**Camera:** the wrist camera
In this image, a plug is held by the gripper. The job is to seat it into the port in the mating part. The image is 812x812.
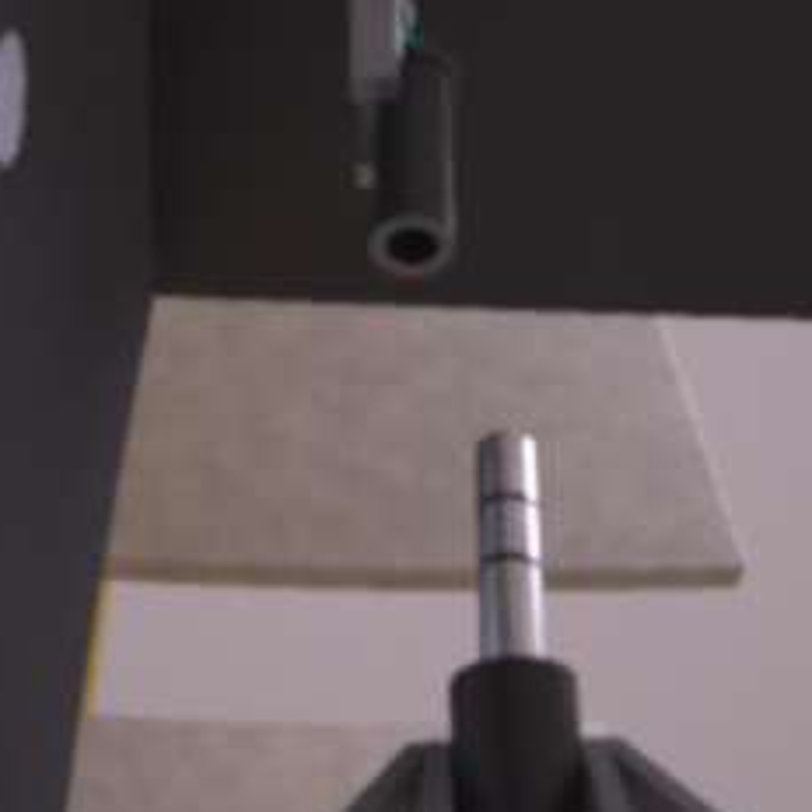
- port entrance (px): (412, 246)
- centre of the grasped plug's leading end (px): (503, 442)
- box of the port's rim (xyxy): [384, 226, 440, 265]
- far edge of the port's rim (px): (413, 265)
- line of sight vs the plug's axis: 52°
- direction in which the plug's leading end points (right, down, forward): [-0.02, -0.70, 0.72]
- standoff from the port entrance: 23.7 mm
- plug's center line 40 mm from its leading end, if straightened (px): (524, 784)
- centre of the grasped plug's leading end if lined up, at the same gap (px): (413, 405)
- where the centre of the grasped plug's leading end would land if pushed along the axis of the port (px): (493, 285)
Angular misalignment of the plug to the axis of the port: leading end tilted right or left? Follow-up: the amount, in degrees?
right, 1°
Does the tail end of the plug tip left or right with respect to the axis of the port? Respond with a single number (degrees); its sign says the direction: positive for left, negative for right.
1
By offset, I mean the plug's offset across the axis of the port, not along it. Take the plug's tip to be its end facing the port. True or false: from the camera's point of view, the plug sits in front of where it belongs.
False
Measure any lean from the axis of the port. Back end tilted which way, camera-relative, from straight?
Toward the camera.
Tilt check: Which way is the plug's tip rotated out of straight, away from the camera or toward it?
The tip is rotated 2° away from the camera.
